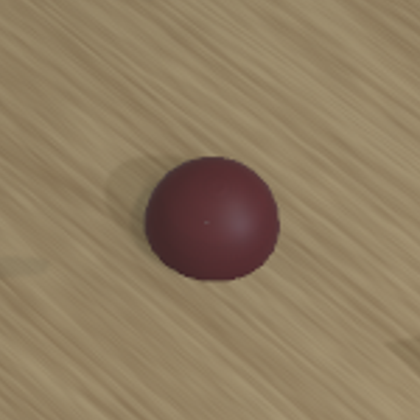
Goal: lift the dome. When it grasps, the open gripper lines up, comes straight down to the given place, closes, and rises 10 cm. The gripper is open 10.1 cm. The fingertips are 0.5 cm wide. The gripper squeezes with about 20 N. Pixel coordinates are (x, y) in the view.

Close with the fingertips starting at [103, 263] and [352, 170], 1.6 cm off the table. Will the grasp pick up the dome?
No
